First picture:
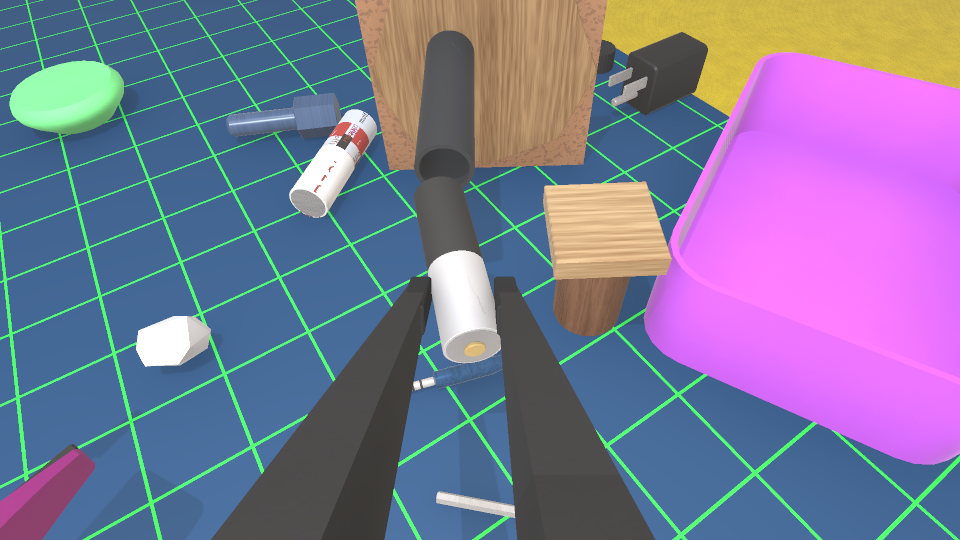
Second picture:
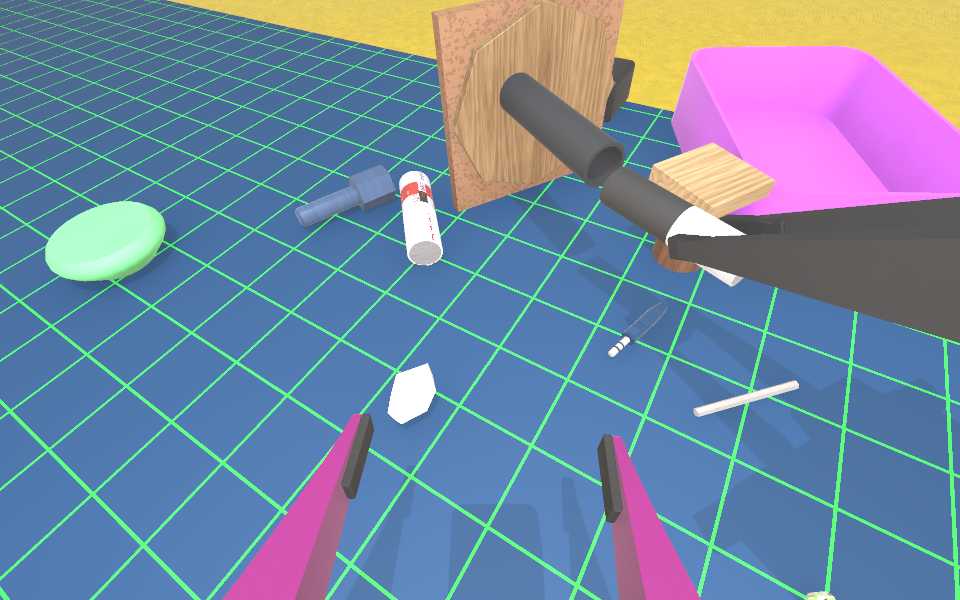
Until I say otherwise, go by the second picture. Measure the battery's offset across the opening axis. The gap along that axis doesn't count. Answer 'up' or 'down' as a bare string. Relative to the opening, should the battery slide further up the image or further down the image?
up
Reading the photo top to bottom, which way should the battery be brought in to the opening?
Toward the top
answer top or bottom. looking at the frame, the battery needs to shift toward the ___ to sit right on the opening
top
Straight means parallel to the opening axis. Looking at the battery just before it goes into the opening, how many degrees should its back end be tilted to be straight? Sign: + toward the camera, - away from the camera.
+8°
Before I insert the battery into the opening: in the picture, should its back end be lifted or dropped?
Dropped
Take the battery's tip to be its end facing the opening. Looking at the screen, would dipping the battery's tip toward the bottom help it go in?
No
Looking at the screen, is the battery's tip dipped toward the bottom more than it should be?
Yes
